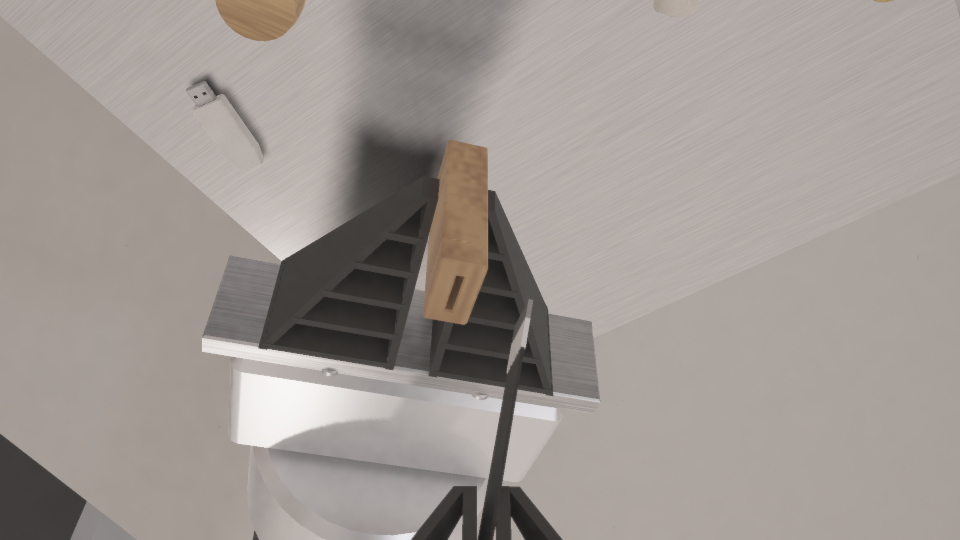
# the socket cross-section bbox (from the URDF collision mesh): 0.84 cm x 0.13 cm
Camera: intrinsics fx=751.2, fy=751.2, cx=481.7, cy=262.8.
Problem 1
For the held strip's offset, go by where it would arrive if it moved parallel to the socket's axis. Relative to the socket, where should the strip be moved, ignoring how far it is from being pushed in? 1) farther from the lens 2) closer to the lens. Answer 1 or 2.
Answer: 2
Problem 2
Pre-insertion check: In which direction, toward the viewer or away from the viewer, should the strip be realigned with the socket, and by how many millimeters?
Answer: Toward the viewer, 4 mm
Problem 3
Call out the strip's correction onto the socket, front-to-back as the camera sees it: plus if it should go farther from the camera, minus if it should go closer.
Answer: -4 mm
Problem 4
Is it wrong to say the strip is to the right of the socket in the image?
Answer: No
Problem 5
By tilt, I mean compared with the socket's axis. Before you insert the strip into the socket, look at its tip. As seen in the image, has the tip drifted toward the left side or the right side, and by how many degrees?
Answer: The right side, 9 degrees
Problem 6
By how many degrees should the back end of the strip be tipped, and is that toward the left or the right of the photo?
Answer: 9°, toward the right.
